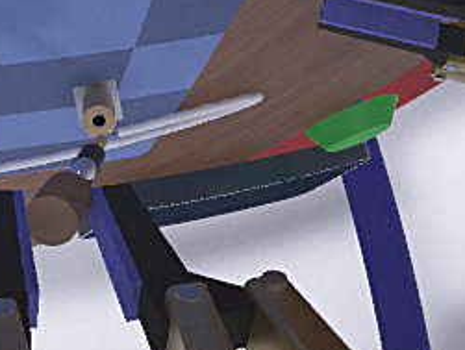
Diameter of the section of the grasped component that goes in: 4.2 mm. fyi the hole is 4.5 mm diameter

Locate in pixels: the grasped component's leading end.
[101, 140]
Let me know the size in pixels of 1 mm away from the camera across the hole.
2.8
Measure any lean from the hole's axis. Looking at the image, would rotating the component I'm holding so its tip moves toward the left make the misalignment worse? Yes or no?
No
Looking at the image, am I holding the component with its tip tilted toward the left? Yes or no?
No
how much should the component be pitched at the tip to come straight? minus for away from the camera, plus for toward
+4°
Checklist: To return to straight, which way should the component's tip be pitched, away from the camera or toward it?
The tip should be pitched 4° toward the camera.
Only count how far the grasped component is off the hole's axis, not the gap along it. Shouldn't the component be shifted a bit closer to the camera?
No
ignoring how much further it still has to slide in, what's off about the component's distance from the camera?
it's too close
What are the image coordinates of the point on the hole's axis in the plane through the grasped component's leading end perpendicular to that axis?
[100, 144]
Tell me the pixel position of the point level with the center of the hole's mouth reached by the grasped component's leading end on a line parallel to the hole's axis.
[100, 117]
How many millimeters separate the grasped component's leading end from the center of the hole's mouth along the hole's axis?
23.1 mm
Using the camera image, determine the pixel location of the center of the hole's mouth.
[99, 121]
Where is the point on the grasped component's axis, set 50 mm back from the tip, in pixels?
[63, 200]
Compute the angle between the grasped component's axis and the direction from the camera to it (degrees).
19°
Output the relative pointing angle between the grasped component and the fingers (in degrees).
22°
